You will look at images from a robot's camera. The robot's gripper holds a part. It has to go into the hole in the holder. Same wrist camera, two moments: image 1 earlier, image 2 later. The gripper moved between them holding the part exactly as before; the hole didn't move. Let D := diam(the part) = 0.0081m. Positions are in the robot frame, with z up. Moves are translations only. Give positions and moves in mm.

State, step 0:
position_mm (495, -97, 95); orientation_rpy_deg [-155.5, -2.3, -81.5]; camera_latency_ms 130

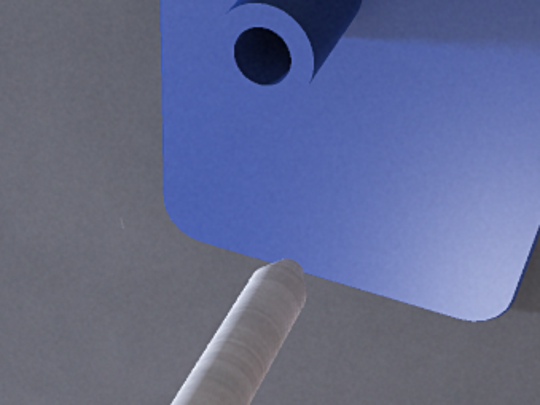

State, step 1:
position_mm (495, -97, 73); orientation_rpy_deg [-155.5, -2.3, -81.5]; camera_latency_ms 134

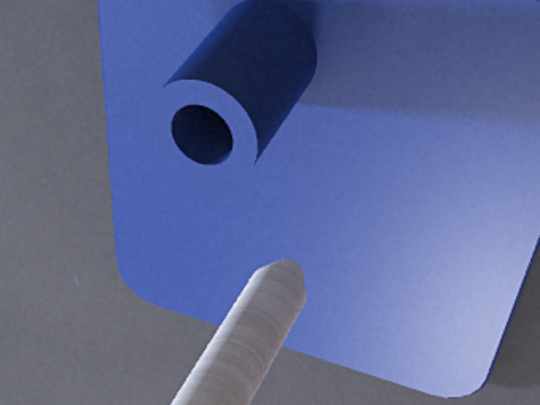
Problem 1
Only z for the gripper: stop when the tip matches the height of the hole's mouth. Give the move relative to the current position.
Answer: (0, 0, -4)
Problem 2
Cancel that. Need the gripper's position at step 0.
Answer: (495, -97, 95)
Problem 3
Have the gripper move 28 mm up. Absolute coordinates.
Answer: (495, -97, 101)
